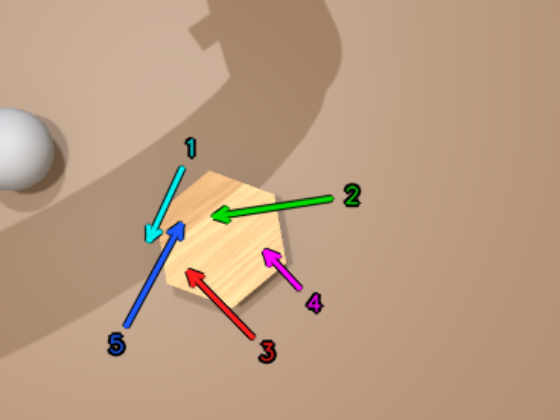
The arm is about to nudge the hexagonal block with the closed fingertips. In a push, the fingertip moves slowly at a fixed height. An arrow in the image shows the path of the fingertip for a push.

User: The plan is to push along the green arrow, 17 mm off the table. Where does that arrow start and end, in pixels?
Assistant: From [330, 198] to [214, 216]

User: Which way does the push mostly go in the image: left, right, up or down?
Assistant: left

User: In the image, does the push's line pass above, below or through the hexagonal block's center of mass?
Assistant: Above it

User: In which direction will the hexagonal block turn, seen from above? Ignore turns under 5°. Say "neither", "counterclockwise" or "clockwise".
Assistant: counterclockwise
